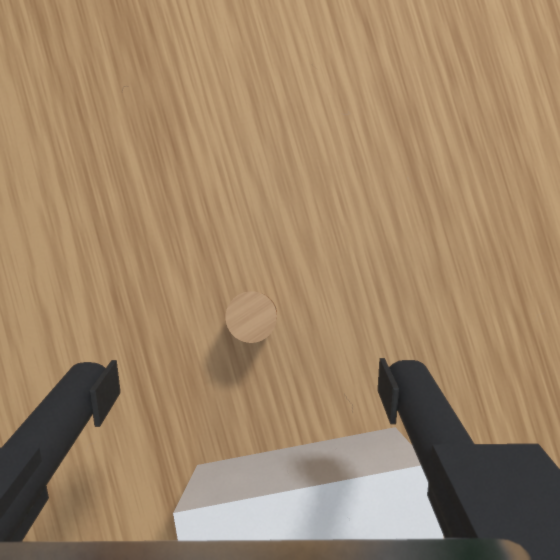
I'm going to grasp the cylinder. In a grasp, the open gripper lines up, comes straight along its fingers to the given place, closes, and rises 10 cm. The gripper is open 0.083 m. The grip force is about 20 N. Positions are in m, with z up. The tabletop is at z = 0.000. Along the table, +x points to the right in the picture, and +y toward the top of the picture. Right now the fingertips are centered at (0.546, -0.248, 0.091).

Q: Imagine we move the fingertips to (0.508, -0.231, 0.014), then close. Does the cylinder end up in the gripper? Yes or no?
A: No

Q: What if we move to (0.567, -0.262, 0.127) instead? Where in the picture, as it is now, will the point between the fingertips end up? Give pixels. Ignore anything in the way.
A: (324, 456)

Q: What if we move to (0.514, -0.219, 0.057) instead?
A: (173, 287)

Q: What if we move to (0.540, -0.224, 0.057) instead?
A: (239, 299)

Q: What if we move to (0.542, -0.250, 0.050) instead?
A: (243, 363)

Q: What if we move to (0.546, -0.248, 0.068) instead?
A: (252, 365)

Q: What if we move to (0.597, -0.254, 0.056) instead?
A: (382, 375)

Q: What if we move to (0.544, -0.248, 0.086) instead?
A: (244, 372)

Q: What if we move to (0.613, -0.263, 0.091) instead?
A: (456, 420)
